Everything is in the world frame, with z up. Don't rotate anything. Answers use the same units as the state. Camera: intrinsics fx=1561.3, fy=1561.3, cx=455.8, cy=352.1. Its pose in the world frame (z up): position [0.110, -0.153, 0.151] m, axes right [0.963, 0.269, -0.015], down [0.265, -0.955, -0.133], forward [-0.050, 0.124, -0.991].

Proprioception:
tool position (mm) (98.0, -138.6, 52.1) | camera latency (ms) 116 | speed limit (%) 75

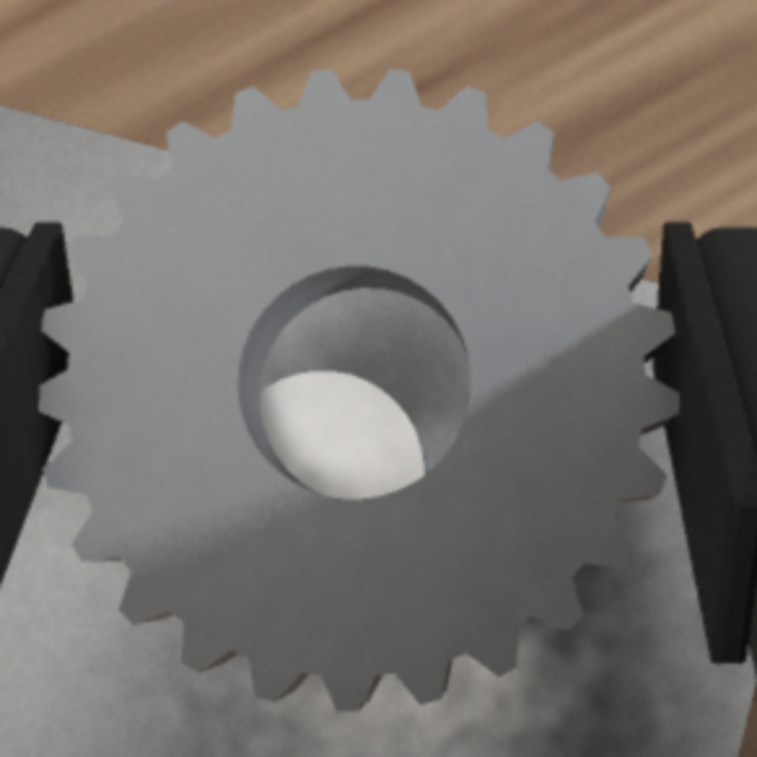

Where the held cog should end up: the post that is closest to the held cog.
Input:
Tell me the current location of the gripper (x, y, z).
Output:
(98.0, -138.6, 52.1)
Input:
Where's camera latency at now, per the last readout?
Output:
116 ms
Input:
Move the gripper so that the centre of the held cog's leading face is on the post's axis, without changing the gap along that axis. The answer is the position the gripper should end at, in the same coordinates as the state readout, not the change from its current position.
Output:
(96.5, -144.1, 52.1)
